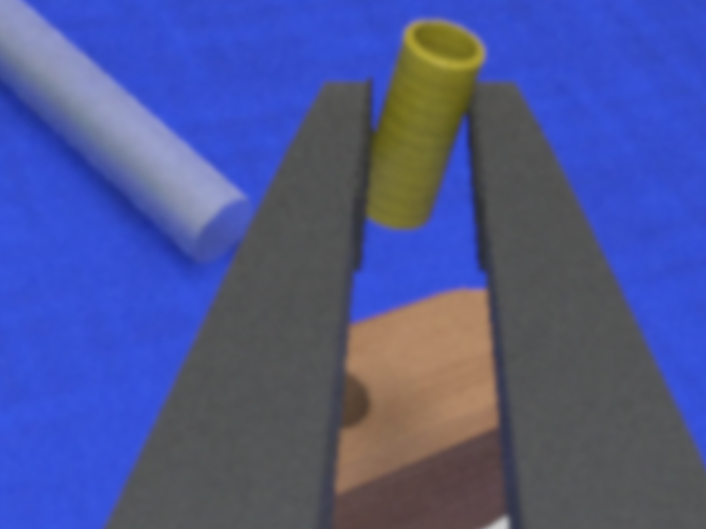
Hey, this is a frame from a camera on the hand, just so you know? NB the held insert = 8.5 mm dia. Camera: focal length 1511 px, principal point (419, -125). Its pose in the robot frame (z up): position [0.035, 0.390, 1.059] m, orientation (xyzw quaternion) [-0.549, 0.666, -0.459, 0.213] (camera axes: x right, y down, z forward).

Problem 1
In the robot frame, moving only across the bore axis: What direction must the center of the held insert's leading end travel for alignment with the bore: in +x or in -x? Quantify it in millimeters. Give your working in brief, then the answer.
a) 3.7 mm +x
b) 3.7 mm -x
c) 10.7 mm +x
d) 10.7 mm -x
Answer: Move right ≈ -0.6 mm, along [-0.47, -0.88, 0.00]
Move away from the camera ≈ 3.9 mm, along [0.88, -0.47, 0.00]
x: -0.6 × -0.47 + 3.9 × 0.88 = 3.7 mm
Answer: a
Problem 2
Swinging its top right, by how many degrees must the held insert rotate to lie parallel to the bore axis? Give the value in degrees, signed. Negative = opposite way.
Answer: -2
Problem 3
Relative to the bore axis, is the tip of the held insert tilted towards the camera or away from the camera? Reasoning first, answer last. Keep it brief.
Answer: If it were straight, the held insert would be seen about 49° from end-on
It's seen about 54° from end-on
Its top leans 54 - 49 = 5° away from the camera, so its tip points towards the camera
Answer: Towards
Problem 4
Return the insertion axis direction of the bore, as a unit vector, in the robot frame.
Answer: [0.00, 0.00, -1.00]
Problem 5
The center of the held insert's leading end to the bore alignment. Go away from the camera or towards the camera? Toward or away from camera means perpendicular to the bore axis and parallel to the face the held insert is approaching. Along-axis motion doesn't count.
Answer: Away
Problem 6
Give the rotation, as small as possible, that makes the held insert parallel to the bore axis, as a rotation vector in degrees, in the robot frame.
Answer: [-4, -4, 0]
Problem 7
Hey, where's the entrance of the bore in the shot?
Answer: (333, 394)
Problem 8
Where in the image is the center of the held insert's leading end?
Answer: (393, 204)
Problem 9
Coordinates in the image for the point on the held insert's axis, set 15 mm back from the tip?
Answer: (430, 87)
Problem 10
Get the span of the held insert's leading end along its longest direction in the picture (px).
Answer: 80
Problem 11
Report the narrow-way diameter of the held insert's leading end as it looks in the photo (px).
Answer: 48
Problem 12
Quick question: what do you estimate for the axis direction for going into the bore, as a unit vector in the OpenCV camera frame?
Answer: [-0.22, 0.84, 0.49]
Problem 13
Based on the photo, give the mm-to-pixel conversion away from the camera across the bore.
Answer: 6.7
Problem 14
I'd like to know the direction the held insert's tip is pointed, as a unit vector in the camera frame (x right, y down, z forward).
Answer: [-0.26, 0.87, 0.41]
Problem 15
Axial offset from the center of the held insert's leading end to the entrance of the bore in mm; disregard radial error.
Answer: 34.3 mm
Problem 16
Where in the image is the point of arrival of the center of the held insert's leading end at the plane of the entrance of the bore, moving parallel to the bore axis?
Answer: (331, 421)
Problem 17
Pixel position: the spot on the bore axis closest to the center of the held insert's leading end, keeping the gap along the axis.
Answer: (394, 179)
